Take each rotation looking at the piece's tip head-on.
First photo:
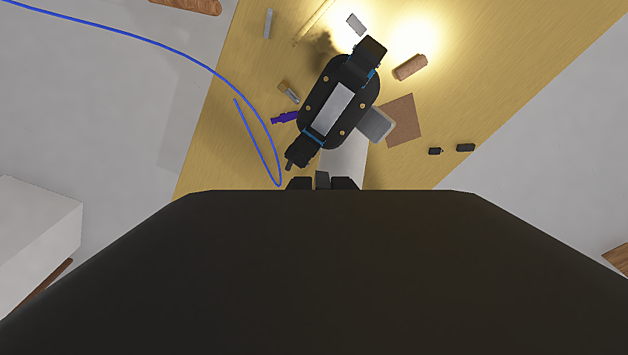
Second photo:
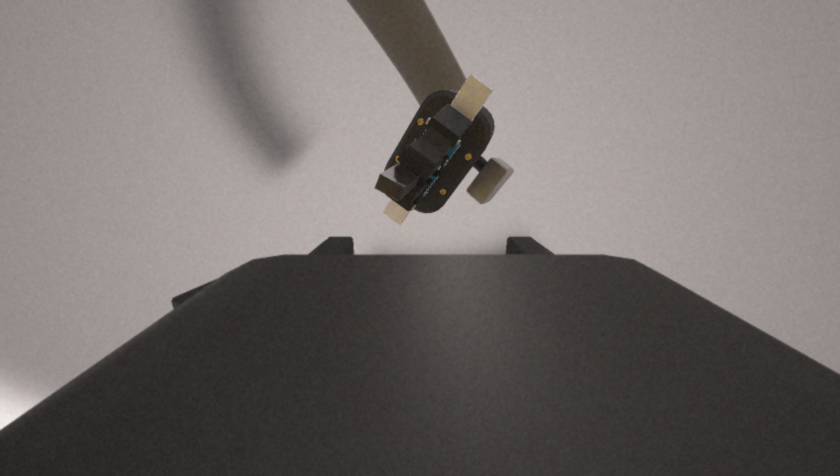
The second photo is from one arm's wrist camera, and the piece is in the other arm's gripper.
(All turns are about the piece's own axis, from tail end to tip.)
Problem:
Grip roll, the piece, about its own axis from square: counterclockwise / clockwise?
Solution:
Counterclockwise

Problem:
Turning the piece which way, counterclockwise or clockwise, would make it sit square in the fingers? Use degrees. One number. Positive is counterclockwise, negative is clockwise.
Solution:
-8
